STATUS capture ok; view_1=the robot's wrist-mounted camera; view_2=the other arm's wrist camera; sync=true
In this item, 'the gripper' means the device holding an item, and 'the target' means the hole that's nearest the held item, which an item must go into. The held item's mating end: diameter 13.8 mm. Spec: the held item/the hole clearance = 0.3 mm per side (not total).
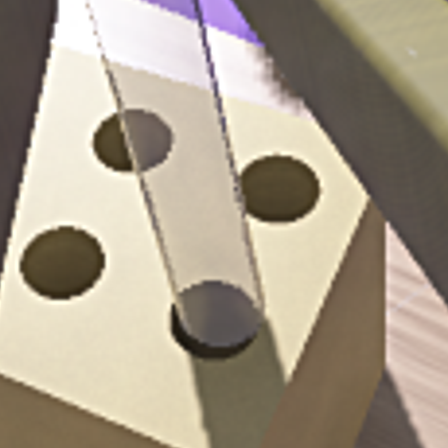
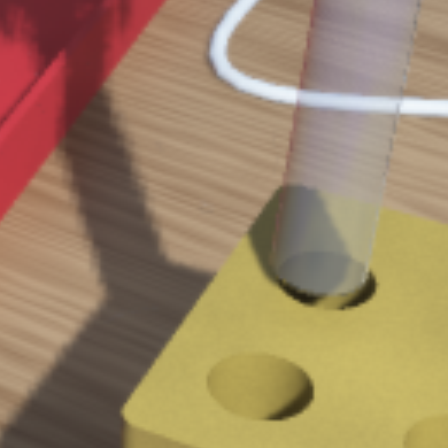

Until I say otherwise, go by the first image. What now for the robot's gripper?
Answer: Swing the item's rear end 4.0° right and 3.0° away from the camera, pivoting on its leading end. Shift the item 1.6 mm left and 0.7 mm toward the camera. Then push it straight in.
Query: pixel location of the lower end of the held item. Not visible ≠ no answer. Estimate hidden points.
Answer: (222, 308)
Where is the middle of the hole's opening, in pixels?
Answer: (213, 319)
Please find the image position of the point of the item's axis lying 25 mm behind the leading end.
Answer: (200, 223)
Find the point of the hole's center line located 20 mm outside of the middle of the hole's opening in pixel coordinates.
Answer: (204, 246)
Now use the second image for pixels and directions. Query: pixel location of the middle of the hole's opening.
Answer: (326, 279)
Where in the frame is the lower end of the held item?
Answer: (317, 272)
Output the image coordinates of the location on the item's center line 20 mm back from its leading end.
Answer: (339, 152)
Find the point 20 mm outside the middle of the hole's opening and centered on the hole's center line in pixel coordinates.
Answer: (339, 164)
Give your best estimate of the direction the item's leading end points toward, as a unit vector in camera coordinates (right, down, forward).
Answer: [-0.05, 0.88, 0.47]
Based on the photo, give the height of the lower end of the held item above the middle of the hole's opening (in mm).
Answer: 1.8 mm
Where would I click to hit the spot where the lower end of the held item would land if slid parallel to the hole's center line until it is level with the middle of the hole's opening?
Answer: (316, 282)
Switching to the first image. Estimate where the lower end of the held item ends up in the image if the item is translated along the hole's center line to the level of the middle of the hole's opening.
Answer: (223, 315)
